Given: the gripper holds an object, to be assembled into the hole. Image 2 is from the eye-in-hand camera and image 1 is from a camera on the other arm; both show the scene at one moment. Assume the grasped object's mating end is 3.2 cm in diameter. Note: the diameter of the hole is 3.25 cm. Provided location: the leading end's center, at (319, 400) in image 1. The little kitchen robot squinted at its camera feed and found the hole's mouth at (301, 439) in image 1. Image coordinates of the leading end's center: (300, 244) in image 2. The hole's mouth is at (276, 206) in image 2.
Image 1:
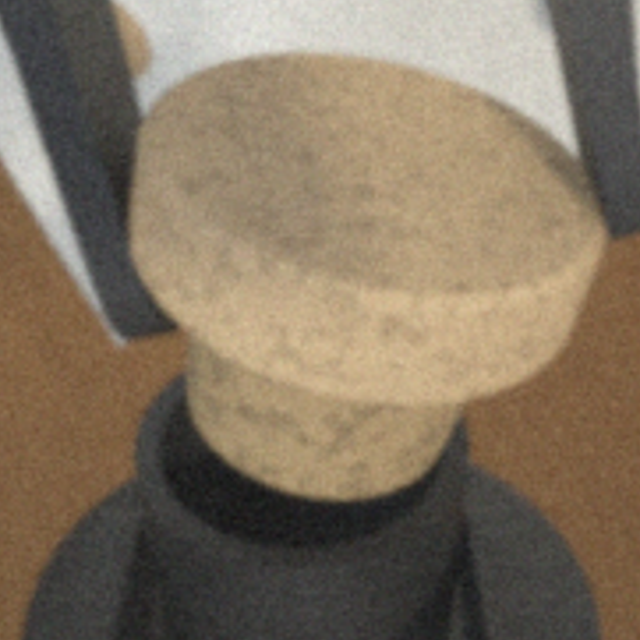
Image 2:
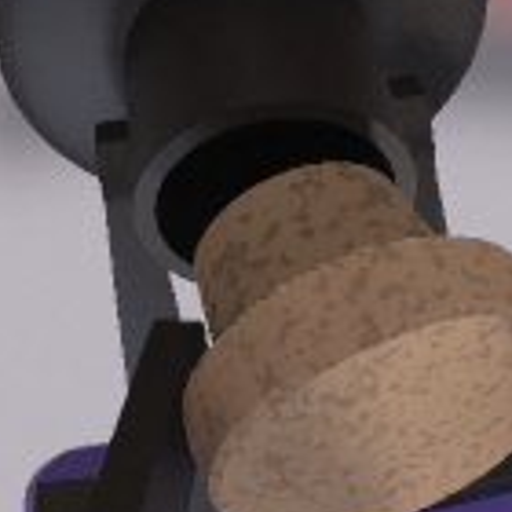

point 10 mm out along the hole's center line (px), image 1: (298, 374)
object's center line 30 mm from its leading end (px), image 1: (376, 167)
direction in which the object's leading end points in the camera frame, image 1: [-0.18, 0.89, 0.43]
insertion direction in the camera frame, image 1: [0.02, 0.90, 0.43]
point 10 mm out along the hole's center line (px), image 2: (288, 263)
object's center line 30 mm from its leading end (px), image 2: (396, 428)
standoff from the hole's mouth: 6.7 mm
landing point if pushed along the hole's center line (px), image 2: (293, 206)
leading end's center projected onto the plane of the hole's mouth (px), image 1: (320, 443)

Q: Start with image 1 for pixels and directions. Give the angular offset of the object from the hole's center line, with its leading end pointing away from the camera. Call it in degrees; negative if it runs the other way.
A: 1

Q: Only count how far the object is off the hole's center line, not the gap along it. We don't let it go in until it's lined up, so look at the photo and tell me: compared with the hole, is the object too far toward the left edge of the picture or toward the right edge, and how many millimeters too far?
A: Toward the right edge, 2.1 mm

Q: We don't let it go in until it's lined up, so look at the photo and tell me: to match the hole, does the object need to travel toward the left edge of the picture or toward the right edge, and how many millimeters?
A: Toward the left edge, 2.1 mm

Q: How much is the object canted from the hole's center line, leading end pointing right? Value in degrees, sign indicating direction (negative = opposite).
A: -12

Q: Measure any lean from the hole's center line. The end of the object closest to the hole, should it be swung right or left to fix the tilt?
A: It should be swung right.

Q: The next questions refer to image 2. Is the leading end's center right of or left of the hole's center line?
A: right

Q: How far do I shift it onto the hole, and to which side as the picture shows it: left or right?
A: 2.1 mm to the left
